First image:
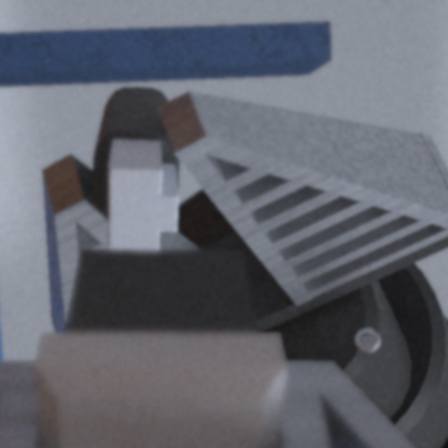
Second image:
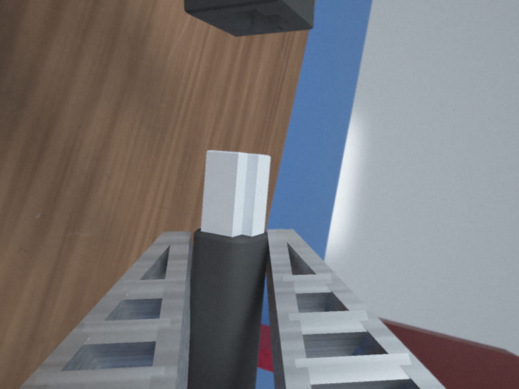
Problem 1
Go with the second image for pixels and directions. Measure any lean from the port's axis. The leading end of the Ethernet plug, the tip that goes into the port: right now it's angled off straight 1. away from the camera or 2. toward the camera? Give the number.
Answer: 1
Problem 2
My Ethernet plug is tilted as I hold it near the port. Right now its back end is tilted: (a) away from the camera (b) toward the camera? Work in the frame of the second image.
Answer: b
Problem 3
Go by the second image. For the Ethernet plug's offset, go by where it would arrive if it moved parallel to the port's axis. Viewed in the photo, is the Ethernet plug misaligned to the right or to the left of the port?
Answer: Left
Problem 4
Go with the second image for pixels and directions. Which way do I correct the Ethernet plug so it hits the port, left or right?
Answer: right
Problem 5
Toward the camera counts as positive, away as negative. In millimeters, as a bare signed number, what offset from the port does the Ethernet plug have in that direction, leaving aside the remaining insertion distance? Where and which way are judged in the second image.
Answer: -3.2
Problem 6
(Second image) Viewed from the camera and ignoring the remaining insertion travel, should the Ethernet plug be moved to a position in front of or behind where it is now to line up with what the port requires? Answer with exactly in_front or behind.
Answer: in_front
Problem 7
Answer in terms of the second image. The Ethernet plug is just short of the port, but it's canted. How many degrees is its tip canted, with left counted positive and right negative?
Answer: -4°
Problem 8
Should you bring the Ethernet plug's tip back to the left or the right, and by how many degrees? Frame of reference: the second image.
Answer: The left, 4°
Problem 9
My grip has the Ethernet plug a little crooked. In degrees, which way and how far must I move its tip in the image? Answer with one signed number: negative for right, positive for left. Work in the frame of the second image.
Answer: 4°
